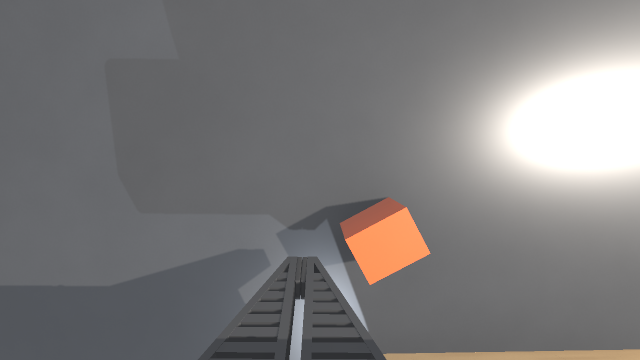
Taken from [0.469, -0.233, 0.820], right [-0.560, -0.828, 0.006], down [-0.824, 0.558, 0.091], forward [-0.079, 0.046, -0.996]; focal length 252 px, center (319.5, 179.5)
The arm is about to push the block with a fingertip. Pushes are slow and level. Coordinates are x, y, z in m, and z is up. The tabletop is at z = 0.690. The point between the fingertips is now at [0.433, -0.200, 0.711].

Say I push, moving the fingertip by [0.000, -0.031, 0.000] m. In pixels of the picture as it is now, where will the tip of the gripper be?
[359, 227]

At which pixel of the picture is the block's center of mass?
[380, 236]

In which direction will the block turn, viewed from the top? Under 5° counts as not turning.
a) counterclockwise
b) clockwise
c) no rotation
b

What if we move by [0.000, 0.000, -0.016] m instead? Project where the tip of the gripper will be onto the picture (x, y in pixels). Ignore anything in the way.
[304, 251]

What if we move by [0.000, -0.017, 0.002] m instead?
[335, 245]
